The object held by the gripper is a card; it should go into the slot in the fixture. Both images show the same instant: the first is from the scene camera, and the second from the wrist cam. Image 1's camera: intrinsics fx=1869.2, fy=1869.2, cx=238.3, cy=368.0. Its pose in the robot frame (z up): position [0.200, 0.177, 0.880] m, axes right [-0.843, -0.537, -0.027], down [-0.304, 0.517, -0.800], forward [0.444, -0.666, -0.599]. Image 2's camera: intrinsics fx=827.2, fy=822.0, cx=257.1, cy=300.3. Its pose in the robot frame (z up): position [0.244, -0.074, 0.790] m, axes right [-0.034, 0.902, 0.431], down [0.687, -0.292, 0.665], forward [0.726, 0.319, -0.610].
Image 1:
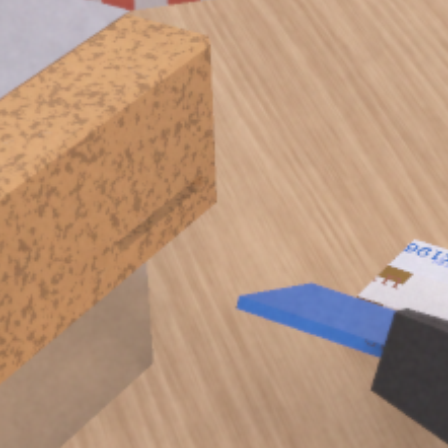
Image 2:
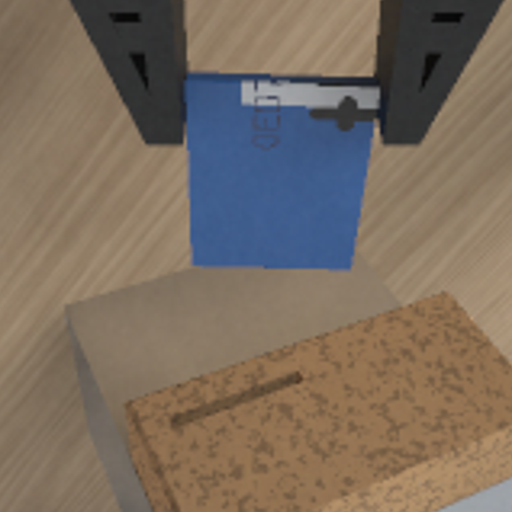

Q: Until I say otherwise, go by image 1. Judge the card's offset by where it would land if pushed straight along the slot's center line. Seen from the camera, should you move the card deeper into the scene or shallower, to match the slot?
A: Deeper

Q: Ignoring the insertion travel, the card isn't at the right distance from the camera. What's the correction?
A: Move it farther from the camera.

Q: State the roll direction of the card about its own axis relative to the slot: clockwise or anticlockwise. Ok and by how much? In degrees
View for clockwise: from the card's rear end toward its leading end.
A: clockwise, 26°

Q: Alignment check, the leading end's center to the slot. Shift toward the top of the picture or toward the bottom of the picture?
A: up

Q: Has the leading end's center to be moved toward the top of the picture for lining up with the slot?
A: yes
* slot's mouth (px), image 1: (161, 213)
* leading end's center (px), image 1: (274, 294)
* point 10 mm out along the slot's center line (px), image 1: (211, 229)
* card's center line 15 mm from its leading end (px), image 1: (356, 322)
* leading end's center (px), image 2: (271, 264)
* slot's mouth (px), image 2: (237, 398)
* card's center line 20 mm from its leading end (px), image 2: (278, 157)
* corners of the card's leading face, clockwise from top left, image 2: (192, 257), (349, 261), (351, 271), (191, 267)
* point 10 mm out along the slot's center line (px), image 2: (238, 361)
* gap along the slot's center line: 26 mm
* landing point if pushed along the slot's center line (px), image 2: (264, 371)
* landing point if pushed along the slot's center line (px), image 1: (139, 249)
